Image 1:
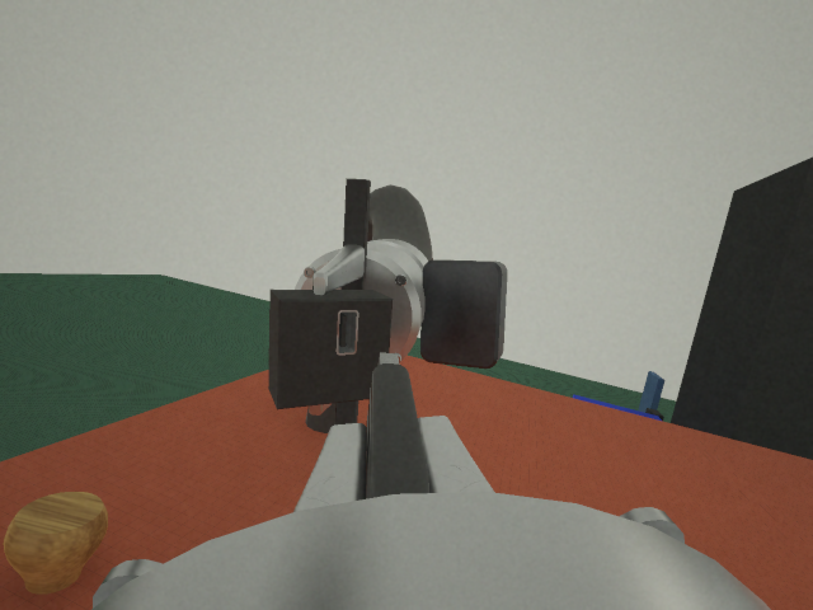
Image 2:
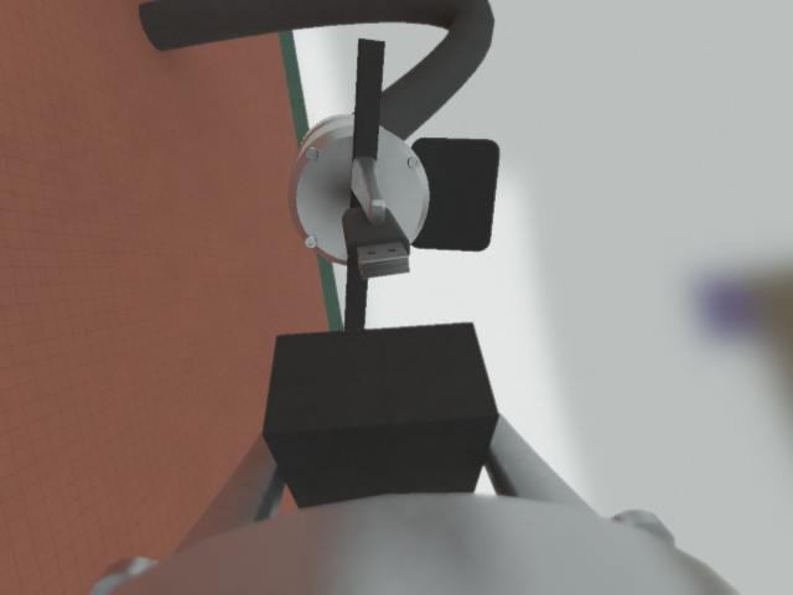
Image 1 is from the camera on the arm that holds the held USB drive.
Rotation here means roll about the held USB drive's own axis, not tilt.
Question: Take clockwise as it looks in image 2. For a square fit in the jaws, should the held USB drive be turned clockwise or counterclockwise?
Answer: clockwise
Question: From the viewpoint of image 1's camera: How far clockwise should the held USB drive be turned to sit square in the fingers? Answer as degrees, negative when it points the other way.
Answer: -10.4
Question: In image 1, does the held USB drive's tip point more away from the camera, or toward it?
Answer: away
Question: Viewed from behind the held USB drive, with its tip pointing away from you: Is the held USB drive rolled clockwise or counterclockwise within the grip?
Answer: clockwise
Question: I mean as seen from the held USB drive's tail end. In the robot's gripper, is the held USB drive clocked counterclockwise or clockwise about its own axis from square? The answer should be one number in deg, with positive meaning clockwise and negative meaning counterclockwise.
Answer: 10.4
